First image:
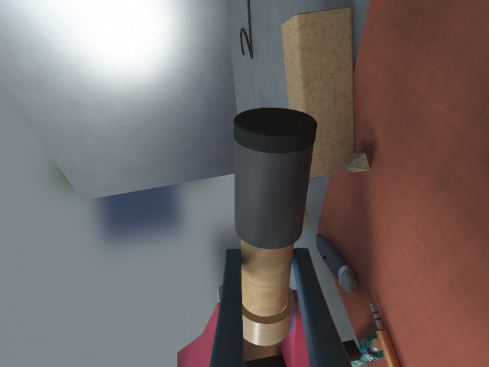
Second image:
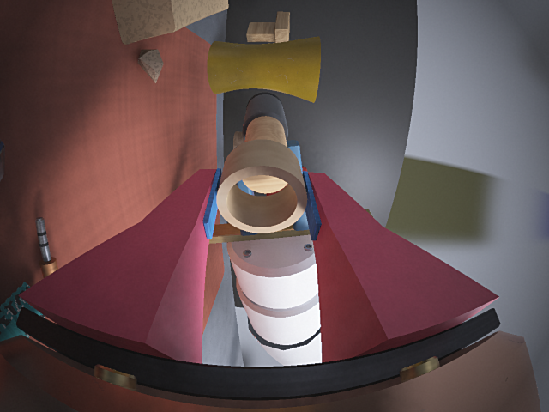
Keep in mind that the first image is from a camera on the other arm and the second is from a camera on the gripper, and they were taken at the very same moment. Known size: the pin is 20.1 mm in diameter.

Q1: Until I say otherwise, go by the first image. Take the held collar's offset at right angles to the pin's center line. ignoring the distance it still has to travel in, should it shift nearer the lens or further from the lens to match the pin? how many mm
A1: nearer the lens, 5.5 mm
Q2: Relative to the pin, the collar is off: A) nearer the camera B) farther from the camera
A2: B
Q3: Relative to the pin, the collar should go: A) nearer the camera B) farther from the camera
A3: A
